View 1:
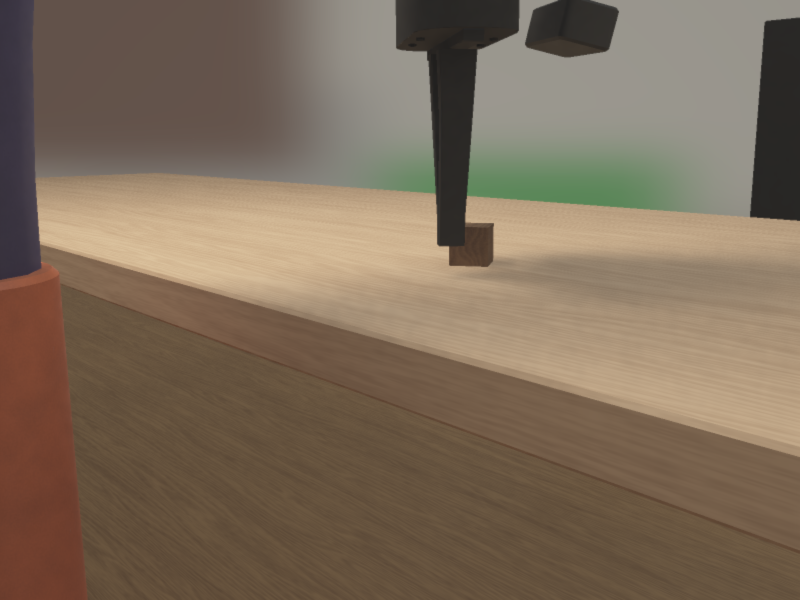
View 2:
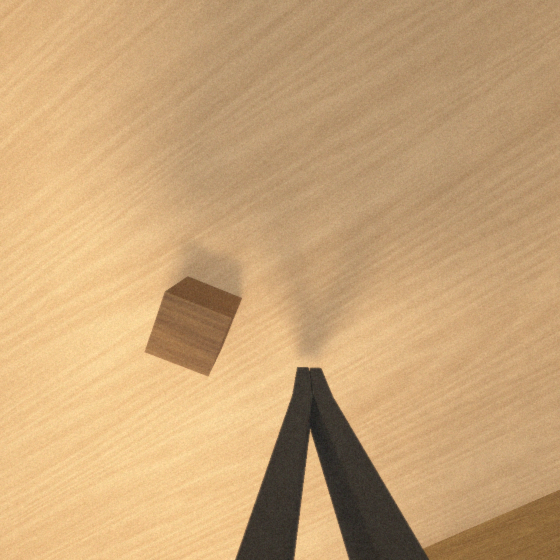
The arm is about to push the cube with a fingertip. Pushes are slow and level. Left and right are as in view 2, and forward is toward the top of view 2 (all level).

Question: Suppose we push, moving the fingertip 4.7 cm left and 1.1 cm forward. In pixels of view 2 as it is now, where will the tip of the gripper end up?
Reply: (187, 356)

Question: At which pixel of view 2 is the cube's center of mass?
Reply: (197, 322)

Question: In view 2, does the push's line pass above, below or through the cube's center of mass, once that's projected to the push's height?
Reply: Below it

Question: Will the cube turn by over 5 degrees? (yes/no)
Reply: yes

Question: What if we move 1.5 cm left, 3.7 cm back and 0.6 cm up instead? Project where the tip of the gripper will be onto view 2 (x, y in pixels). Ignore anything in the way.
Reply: (268, 475)

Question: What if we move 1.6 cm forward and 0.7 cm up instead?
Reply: (310, 355)
